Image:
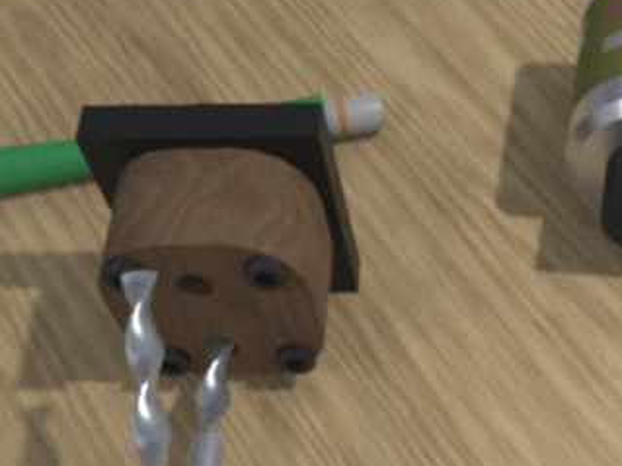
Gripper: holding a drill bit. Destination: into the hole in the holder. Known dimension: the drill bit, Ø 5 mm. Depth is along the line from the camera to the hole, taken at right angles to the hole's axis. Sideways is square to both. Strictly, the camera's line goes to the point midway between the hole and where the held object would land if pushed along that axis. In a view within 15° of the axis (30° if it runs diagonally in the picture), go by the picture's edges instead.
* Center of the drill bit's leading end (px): [139, 275]
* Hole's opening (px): [194, 286]
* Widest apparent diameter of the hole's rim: 38 px
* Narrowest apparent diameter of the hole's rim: 21 px
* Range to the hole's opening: 18.2 cm
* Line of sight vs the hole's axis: 53°
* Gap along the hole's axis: 5.5 mm
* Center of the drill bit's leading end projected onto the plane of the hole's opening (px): [145, 244]
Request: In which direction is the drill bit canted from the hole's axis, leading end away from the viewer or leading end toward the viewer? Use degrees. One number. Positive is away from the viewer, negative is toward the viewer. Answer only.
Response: -1
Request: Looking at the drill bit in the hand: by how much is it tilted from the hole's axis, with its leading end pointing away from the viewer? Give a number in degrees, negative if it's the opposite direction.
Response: -1
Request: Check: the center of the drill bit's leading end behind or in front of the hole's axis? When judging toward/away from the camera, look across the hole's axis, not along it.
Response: In front
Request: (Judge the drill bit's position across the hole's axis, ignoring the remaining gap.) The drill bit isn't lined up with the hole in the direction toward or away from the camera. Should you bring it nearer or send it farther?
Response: Farther
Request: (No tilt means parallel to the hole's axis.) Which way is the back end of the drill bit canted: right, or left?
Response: It's canted right.
